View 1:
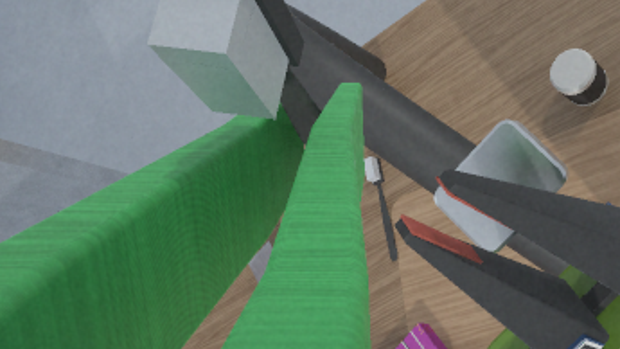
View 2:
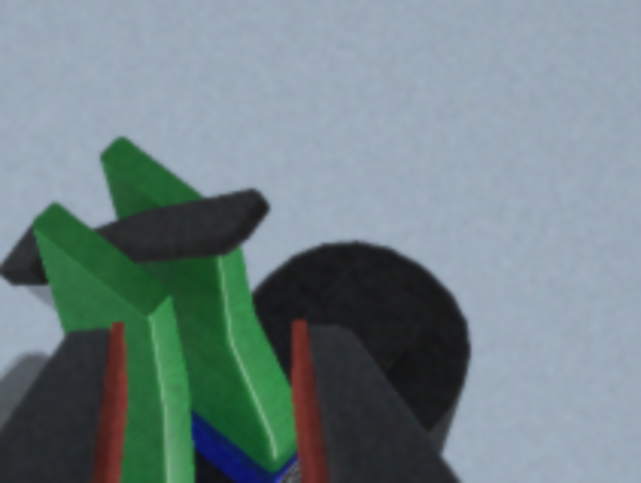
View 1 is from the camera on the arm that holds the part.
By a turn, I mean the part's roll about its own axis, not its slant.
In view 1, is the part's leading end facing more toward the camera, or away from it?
Away

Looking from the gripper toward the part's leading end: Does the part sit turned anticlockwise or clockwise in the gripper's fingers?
Clockwise
